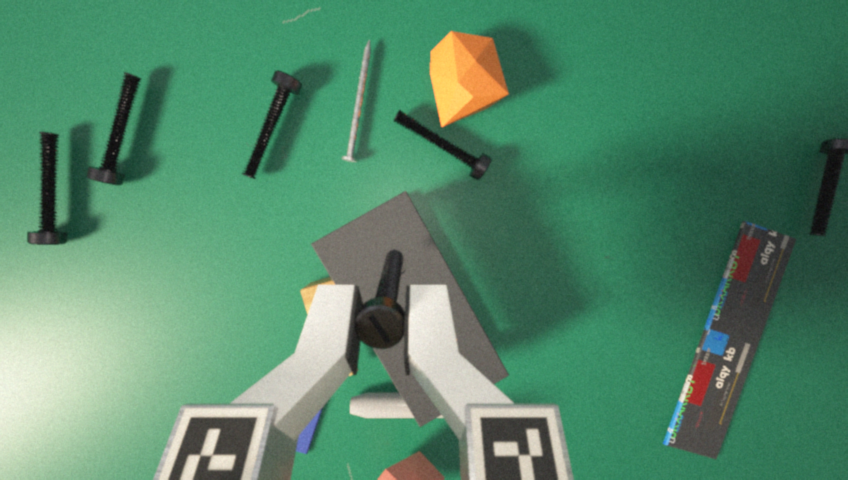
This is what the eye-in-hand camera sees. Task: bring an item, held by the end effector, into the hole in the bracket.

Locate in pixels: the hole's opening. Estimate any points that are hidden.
(397, 266)
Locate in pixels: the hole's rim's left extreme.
(389, 266)
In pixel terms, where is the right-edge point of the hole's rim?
(406, 266)
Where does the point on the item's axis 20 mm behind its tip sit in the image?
(389, 283)
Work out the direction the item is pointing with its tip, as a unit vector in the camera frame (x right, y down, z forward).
[0.00, -0.32, 0.95]
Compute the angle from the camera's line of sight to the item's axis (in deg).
22
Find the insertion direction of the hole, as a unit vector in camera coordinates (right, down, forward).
[-0.07, -0.06, 1.00]
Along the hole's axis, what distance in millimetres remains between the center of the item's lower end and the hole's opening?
Can't tell exactly from nearly end-on: roughly 0 to 13 mm. A look from the side would settle it.
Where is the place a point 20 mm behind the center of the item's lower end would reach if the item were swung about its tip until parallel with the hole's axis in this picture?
(394, 265)
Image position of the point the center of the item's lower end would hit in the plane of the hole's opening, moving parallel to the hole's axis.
(395, 254)
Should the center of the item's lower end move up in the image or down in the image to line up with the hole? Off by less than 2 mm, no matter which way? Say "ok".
Down
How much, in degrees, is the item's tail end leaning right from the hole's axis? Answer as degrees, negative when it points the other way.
-4
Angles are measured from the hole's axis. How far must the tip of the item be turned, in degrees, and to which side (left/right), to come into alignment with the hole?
4 degrees, left
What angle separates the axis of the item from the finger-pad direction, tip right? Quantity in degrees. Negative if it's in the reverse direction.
0
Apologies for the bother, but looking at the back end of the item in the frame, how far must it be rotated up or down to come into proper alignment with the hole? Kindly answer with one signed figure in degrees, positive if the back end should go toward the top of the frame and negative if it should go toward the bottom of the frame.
+15°
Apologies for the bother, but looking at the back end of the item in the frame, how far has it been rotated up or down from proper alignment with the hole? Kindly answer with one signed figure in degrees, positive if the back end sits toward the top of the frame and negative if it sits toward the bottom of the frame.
-15°
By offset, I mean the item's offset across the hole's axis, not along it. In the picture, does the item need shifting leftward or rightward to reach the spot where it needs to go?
It needs shifting rightward.
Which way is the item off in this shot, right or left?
It's off to the left.
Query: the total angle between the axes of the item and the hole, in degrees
15
